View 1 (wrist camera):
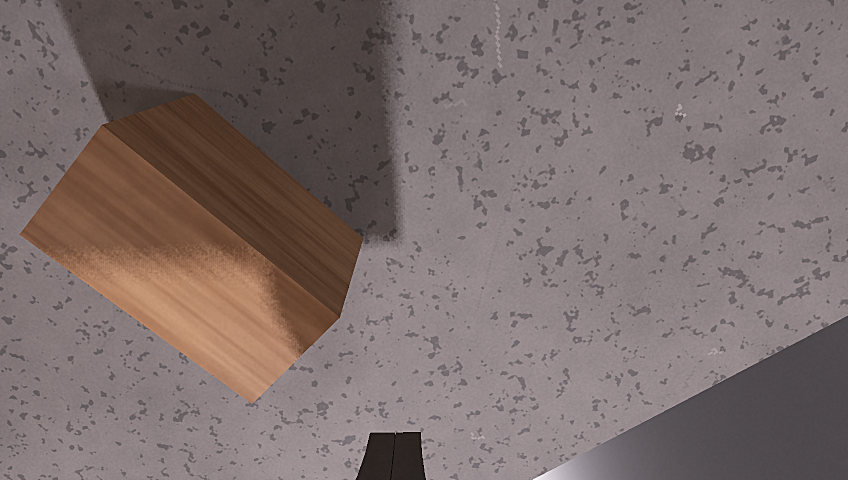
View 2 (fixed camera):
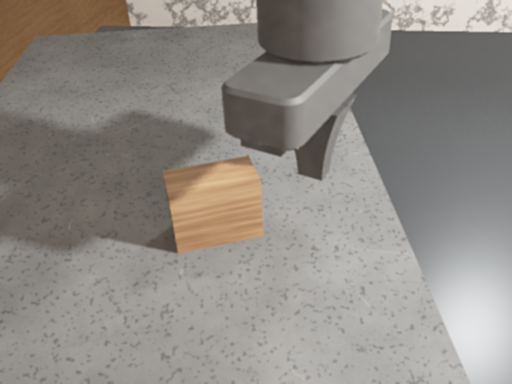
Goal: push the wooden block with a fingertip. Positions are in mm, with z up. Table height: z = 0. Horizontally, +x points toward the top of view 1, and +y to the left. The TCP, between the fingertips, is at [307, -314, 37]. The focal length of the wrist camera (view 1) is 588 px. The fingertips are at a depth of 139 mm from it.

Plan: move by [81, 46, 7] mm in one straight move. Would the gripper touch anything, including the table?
Yes
